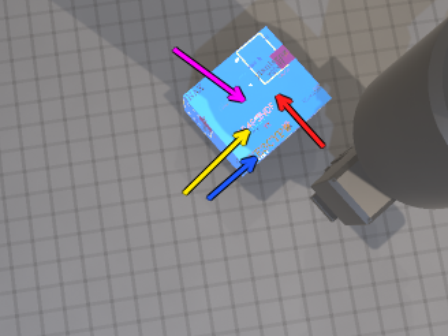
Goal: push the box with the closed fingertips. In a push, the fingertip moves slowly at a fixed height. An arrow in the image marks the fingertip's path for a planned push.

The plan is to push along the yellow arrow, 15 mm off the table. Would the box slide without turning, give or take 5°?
No.
